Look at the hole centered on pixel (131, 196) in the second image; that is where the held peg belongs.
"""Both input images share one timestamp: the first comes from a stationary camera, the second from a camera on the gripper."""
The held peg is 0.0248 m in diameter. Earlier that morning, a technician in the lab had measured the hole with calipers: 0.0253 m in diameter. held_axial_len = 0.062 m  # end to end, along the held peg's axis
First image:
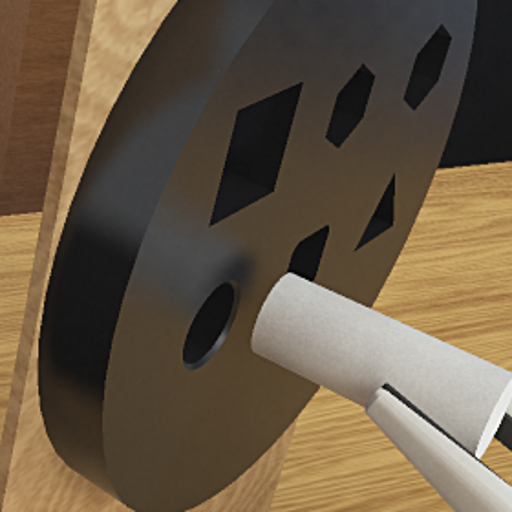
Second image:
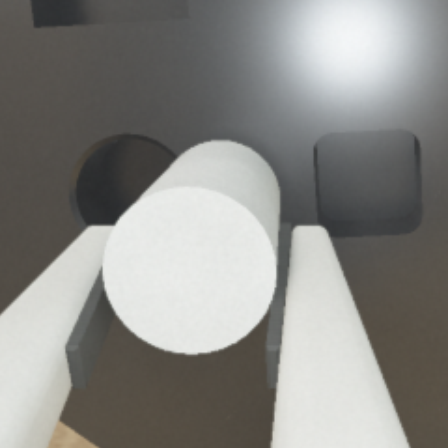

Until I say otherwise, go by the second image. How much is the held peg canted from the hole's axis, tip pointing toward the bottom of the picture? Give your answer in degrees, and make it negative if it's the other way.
0
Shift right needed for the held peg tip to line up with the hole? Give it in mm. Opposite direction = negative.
-21.0
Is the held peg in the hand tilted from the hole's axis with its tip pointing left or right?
left
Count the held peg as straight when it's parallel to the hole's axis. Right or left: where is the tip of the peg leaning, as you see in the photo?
left
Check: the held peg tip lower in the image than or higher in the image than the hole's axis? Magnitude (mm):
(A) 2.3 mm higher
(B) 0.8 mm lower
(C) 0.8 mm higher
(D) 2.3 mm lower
C
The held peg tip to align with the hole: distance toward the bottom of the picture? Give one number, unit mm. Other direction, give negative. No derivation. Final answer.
+0.8
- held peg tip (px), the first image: [273, 312]
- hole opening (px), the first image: [212, 325]
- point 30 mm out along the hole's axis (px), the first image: [311, 379]
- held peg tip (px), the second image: [221, 199]
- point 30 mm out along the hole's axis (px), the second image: [92, 224]
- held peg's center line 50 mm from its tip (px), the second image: [198, 253]
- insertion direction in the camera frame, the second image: [0.02, -0.24, 0.97]
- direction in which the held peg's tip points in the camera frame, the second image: [-0.05, -0.24, 0.97]
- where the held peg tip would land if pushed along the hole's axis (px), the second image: [226, 193]
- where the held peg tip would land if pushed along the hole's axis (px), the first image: [250, 301]
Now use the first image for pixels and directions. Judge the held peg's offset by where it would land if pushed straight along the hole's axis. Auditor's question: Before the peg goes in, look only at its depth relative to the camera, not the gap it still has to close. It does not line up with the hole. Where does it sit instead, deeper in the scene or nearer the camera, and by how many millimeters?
Deeper in the scene, 17.8 mm
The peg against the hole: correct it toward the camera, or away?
toward the camera
